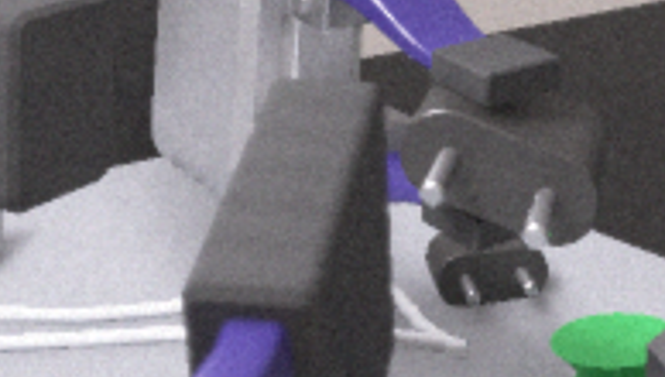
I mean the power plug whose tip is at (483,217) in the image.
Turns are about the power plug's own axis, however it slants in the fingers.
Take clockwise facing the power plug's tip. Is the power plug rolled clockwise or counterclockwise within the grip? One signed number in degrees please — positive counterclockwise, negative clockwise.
-15

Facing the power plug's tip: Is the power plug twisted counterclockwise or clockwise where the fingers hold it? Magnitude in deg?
Clockwise, 15°
